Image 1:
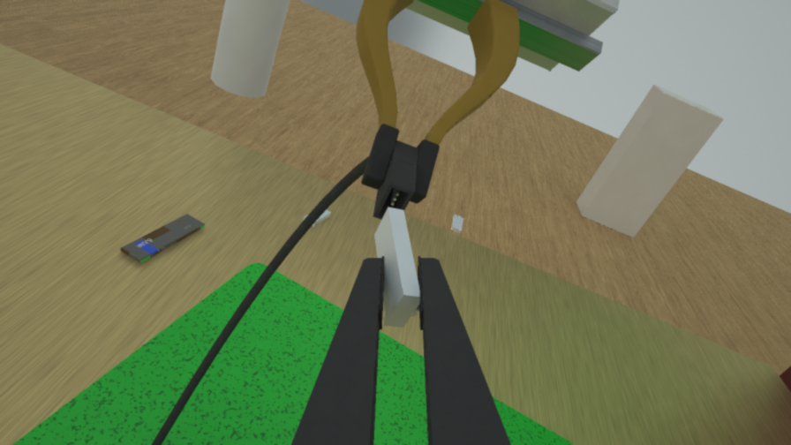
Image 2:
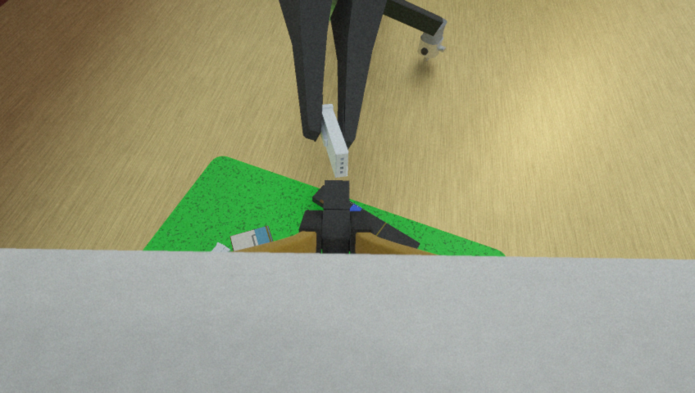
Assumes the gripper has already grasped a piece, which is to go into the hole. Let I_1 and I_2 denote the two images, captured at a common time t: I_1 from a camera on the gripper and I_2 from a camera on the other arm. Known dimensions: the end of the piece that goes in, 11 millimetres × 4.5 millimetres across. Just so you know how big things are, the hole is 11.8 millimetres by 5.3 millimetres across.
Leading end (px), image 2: [341, 165]
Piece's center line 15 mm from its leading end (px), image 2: [333, 139]
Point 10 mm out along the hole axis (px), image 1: [390, 227]
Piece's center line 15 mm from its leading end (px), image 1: [395, 263]
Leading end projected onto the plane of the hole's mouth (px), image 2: [341, 189]

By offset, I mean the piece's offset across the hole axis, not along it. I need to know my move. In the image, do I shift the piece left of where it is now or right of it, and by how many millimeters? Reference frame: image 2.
Left of it, 1.6 mm

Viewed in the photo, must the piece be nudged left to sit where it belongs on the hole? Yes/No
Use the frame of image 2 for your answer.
Yes

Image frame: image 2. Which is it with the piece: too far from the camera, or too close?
Too close to the camera, 2.9 mm.

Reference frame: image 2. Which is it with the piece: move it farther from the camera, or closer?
Move it farther from the camera, 2.9 mm.
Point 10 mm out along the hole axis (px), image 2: [337, 174]

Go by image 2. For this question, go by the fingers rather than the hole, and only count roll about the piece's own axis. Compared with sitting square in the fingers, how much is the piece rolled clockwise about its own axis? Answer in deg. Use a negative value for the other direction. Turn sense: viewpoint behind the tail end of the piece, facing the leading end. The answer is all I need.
22

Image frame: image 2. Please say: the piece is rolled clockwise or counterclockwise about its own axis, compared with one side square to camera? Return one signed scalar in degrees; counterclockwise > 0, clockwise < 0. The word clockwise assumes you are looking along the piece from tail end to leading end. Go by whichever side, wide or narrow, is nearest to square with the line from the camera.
15
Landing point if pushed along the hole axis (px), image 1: [391, 196]
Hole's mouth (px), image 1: [393, 205]
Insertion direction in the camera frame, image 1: [0.07, -0.65, 0.76]
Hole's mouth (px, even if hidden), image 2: [336, 195]
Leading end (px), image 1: [388, 221]
